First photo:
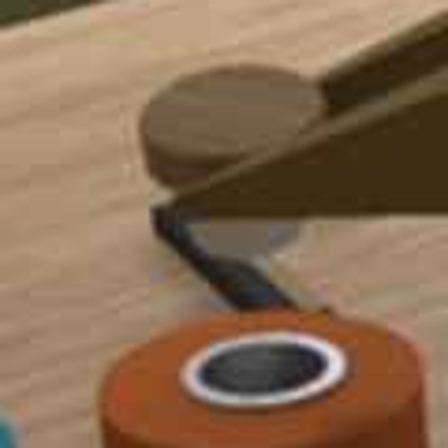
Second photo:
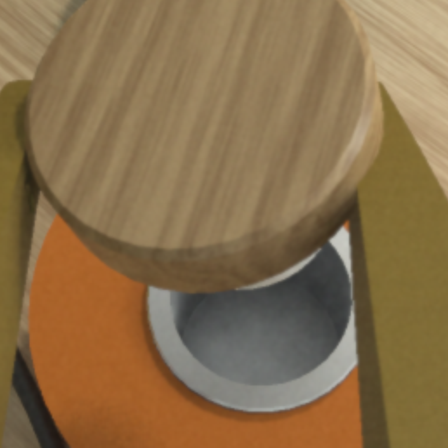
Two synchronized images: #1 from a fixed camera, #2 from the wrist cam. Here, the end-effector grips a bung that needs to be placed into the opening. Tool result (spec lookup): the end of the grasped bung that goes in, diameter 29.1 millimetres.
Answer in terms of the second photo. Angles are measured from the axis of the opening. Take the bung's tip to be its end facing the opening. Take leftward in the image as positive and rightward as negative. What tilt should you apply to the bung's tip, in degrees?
11°
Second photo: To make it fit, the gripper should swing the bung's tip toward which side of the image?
Left
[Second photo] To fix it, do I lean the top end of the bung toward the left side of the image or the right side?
Right side
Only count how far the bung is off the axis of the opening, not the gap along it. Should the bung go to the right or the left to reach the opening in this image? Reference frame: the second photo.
The right
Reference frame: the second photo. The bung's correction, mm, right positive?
2.2 mm
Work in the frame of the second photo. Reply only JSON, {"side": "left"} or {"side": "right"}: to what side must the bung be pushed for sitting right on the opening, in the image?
{"side": "right"}
